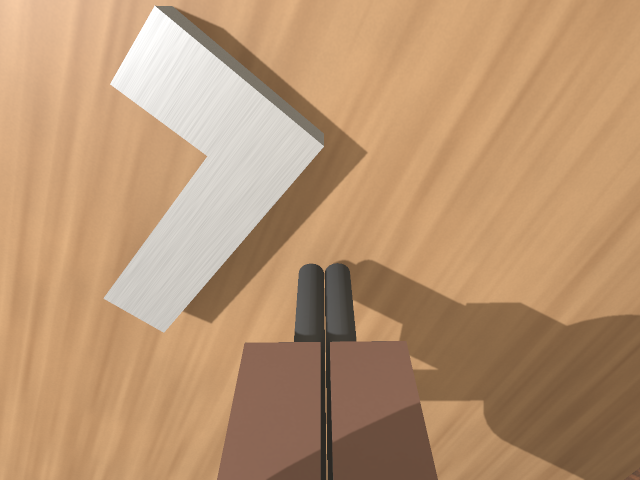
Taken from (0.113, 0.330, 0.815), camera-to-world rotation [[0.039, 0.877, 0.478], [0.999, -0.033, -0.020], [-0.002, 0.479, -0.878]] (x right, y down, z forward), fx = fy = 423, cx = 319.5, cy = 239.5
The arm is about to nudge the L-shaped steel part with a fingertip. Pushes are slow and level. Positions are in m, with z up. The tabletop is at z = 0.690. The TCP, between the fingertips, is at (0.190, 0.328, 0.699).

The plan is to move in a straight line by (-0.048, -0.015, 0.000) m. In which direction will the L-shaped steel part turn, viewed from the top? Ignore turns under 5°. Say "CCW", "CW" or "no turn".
CCW
